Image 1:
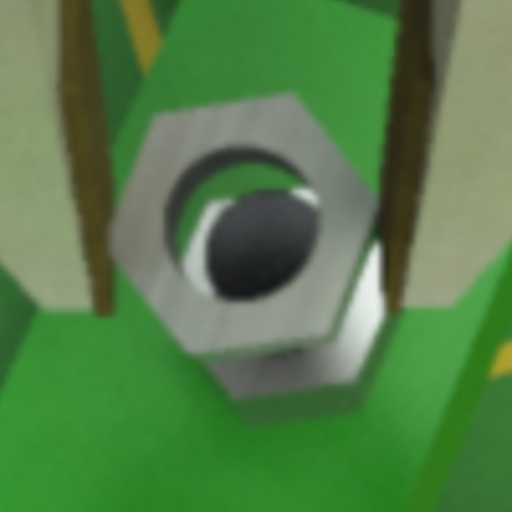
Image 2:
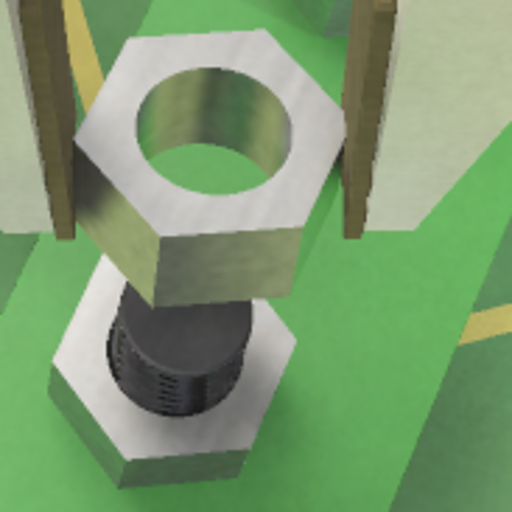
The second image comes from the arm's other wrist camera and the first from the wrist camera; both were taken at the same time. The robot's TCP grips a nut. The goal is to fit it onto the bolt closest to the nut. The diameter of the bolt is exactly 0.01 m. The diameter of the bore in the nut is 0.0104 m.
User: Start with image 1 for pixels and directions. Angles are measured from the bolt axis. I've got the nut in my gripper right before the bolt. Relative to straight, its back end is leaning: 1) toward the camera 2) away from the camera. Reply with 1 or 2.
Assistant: 1
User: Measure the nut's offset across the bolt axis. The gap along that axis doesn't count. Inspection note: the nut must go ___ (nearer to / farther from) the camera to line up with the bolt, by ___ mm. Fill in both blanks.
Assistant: Farther from, 3.4 mm
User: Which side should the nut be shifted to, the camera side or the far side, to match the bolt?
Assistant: The far side, 3.4 mm.
